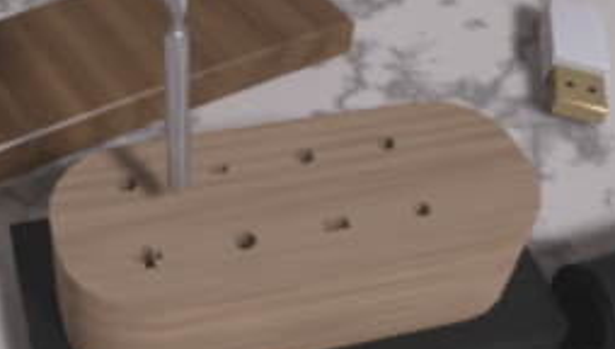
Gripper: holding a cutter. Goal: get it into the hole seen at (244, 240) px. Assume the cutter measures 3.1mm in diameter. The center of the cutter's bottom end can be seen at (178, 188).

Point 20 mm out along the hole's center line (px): (257, 137)

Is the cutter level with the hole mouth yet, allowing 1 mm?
No
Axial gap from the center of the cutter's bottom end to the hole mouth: 5 mm
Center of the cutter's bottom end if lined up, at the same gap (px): (247, 216)
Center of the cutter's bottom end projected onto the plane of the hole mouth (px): (177, 212)

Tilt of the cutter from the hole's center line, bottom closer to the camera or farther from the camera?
Closer

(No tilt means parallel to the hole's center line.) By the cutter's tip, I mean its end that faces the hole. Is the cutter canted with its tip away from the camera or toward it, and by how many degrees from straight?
Tip toward the camera, 7°

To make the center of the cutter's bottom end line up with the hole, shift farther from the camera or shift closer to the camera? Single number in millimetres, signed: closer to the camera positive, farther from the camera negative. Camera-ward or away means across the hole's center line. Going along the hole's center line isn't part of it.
+4

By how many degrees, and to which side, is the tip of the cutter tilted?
3° to the right
